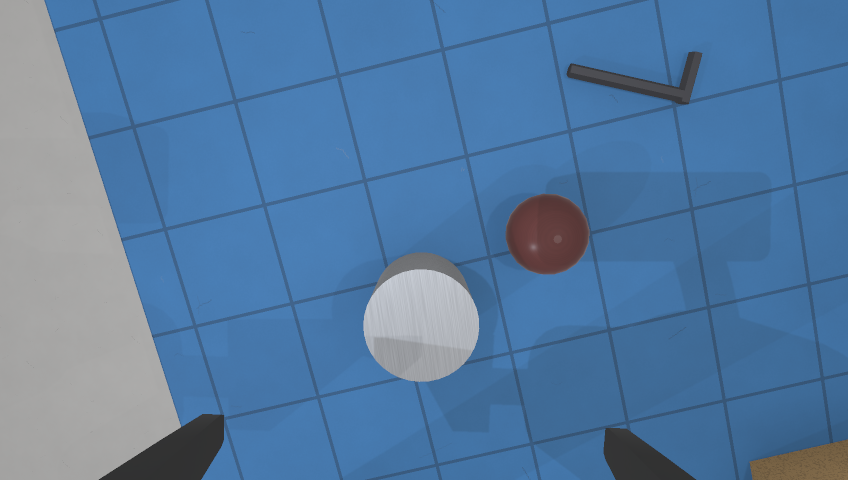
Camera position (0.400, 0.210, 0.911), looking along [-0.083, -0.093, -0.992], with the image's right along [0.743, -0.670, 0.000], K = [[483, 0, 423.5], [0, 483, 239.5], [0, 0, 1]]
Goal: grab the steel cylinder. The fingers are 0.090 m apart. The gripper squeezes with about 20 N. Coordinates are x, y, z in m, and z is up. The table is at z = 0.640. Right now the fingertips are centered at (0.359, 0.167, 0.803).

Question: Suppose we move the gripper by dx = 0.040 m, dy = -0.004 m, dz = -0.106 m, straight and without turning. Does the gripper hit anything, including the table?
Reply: No.

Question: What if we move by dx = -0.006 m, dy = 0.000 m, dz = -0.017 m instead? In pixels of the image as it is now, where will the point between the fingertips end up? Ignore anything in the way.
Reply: (398, 416)

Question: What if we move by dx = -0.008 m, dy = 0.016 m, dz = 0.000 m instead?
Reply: (345, 406)
